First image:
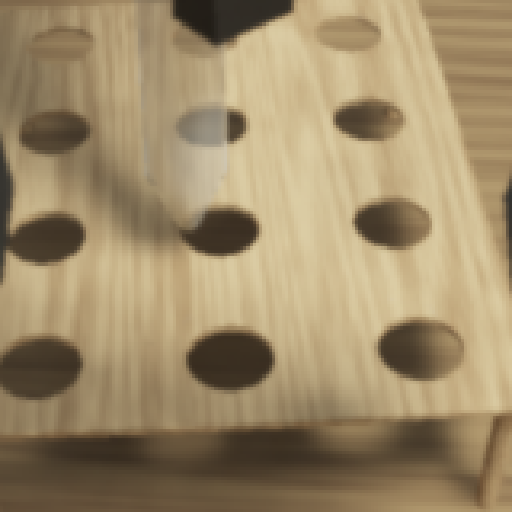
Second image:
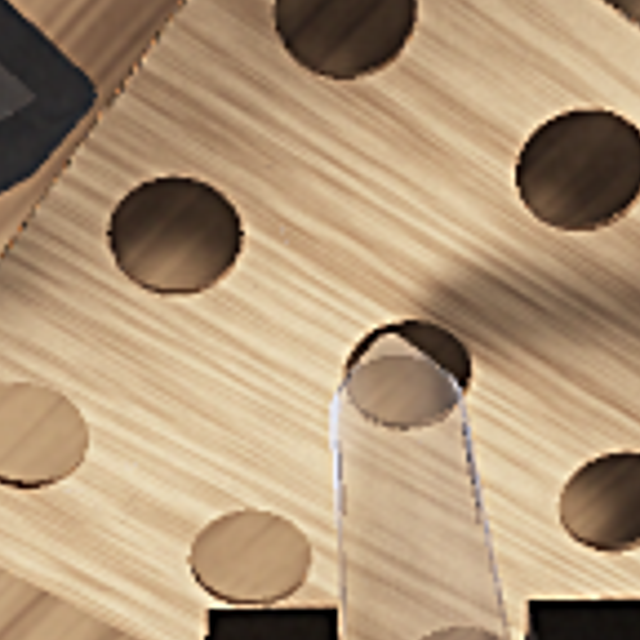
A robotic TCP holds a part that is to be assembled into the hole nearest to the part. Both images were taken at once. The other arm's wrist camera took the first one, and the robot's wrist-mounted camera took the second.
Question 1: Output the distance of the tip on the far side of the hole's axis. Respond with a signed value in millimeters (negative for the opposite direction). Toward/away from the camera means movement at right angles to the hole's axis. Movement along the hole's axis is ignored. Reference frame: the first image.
-9.7
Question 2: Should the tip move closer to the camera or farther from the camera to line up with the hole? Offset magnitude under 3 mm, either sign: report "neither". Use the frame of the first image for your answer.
Farther
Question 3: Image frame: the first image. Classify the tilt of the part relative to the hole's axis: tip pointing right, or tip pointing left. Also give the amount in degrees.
0.0 deg
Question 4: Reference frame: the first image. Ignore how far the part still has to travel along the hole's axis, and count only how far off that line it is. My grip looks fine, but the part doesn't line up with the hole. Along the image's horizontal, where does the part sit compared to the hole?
To the left of it.
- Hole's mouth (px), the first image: (220, 229)
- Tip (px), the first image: (187, 223)
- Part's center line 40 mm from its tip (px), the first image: (182, 69)
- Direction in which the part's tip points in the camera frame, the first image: [0.01, 0.73, 0.68]
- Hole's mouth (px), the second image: (408, 376)
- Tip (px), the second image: (389, 347)
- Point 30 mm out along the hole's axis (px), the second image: (426, 509)
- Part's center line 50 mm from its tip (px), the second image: (422, 605)
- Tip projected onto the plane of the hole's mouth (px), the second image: (384, 306)
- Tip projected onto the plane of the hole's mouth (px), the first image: (189, 259)
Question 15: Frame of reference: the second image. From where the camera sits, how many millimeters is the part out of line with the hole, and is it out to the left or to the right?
2.0 mm, to the left
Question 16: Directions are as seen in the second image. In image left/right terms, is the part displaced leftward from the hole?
Yes
